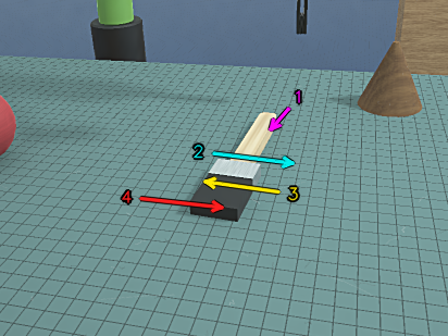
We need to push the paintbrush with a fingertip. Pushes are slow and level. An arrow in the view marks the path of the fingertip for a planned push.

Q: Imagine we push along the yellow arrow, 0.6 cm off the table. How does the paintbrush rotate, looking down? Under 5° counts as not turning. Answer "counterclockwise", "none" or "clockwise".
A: clockwise
